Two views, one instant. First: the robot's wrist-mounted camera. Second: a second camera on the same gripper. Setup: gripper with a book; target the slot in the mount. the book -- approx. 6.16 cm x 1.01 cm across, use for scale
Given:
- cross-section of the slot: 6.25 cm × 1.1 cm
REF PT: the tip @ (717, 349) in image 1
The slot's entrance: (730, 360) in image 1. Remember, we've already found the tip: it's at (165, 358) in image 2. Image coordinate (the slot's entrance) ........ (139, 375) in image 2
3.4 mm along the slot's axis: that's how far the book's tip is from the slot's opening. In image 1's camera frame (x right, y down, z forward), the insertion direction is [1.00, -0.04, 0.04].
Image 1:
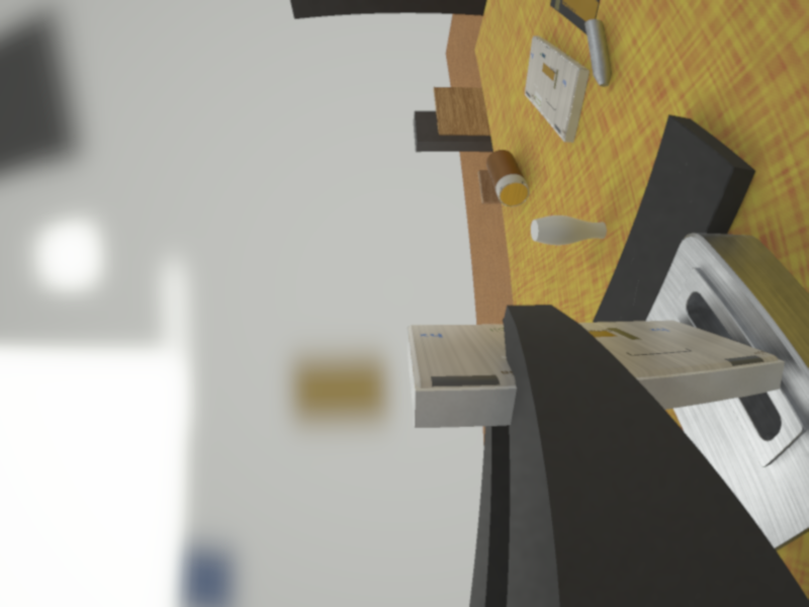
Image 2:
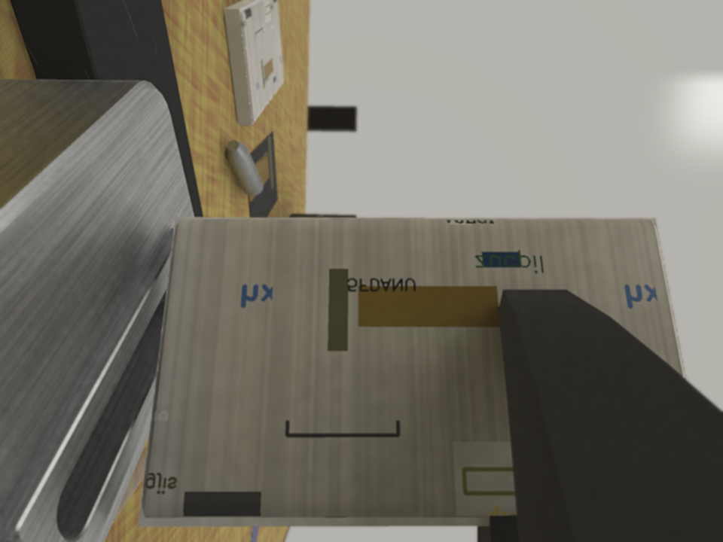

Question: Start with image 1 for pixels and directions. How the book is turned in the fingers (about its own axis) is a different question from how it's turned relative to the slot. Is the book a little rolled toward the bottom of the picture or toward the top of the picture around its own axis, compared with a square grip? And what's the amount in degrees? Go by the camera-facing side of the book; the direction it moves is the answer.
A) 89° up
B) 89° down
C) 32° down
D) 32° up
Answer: D
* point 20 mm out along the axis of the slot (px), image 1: (689, 367)
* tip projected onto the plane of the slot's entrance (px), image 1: (724, 348)
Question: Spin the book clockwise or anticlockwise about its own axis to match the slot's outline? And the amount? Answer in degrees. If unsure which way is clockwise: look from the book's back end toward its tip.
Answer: clockwise, 33°
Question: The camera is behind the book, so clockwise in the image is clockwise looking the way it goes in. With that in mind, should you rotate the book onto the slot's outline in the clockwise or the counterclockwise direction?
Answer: Rotate it in the clockwise direction.
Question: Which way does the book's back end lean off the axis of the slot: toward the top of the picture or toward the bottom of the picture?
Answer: up
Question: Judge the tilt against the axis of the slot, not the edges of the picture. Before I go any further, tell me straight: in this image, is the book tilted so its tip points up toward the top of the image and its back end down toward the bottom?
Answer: No
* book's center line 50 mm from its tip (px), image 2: (409, 358)
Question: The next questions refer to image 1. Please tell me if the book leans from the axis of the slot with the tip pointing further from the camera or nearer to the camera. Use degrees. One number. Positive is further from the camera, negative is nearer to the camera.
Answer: -1
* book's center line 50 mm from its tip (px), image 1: (594, 358)
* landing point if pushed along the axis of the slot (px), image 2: (149, 358)
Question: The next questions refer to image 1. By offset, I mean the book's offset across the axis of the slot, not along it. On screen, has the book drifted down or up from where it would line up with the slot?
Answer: Up
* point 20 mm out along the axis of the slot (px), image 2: (240, 379)
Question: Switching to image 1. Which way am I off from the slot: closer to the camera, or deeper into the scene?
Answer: Deeper into the scene.
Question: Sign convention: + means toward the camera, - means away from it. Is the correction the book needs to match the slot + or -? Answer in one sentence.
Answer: The correction is +.
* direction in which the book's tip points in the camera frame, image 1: [1.00, 0.00, 0.00]
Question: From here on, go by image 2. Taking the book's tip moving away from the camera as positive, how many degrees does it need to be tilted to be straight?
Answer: 2°
